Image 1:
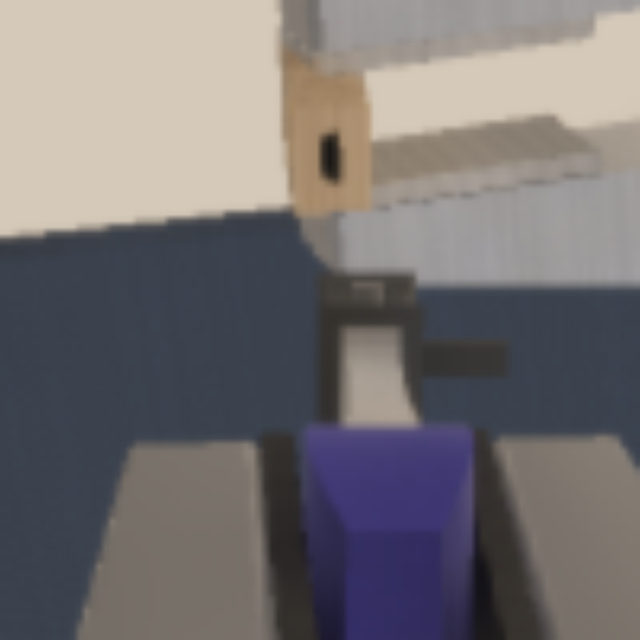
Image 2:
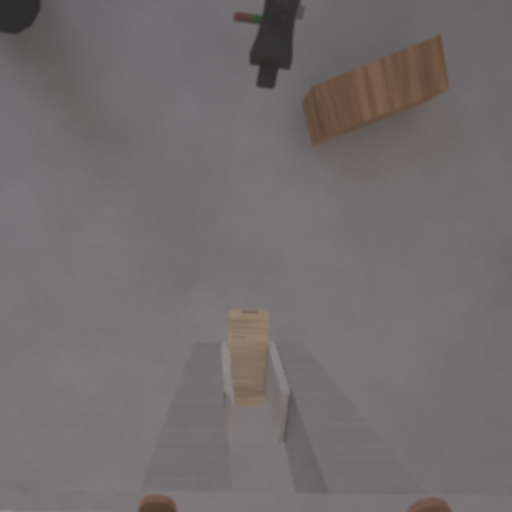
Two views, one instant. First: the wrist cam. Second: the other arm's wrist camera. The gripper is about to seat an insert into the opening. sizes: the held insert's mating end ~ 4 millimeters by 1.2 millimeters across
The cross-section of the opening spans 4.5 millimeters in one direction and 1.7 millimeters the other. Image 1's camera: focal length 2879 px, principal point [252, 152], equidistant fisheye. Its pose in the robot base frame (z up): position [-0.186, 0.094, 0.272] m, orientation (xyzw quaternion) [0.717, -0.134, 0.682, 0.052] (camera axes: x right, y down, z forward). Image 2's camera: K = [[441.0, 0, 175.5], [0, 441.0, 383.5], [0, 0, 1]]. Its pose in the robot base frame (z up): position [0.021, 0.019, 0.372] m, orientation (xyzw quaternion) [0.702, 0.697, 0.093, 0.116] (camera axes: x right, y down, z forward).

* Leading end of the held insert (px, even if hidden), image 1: [364, 329]
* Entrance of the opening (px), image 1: [330, 157]
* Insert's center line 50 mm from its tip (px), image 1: [382, 486]
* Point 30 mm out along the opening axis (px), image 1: [350, 269]
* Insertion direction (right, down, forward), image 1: [-0.02, -0.26, 0.97]
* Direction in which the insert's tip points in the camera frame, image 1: [0.02, -0.09, 1.00]
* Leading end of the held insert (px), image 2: [265, 87]
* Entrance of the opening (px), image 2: [249, 311]
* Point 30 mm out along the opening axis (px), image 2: [255, 177]
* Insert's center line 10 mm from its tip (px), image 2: [276, 30]
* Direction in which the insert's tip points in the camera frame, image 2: [-0.16, 0.93, 0.33]
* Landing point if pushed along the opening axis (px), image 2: [254, 311]
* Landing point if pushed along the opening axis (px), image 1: [330, 142]
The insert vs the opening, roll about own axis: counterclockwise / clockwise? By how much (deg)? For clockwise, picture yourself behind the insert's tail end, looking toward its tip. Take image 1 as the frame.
Hard to tell from this view: somewhere between 12° clockwise and 18° counterclockwise. A closer look or another angle would help.
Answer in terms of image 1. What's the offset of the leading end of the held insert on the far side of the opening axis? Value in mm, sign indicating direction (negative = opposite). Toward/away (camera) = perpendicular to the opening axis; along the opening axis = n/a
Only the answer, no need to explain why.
-1.2
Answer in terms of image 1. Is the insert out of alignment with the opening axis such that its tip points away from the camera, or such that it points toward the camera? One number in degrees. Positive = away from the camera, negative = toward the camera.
+10
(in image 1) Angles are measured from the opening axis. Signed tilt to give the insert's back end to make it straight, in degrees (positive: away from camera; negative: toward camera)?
+10°
